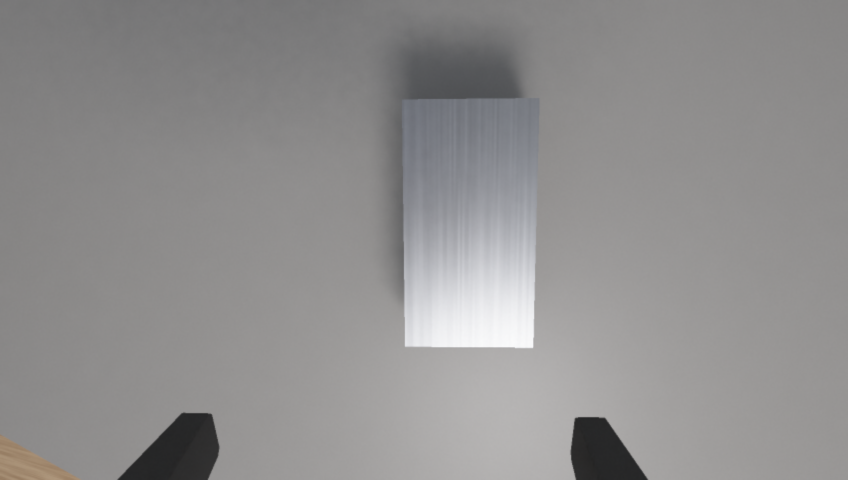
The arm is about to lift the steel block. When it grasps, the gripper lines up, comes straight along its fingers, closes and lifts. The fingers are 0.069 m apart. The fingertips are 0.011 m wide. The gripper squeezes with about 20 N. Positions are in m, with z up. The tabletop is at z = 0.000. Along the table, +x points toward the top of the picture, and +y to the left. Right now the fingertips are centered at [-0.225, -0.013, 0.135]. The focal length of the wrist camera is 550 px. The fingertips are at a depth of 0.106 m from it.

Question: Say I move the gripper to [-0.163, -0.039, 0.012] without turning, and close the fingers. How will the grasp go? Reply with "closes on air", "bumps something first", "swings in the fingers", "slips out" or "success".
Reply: swings in the fingers

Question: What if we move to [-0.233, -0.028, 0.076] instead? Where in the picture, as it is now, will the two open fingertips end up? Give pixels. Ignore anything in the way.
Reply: [344, 356] and [576, 358]

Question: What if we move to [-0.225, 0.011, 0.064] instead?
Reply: [231, 319] and [445, 320]

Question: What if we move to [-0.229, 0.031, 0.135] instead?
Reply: [1, 442] and [346, 446]

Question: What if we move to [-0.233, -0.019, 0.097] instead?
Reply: [297, 386] and [560, 388]

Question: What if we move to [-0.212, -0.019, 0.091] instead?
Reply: [302, 304] and [561, 305]
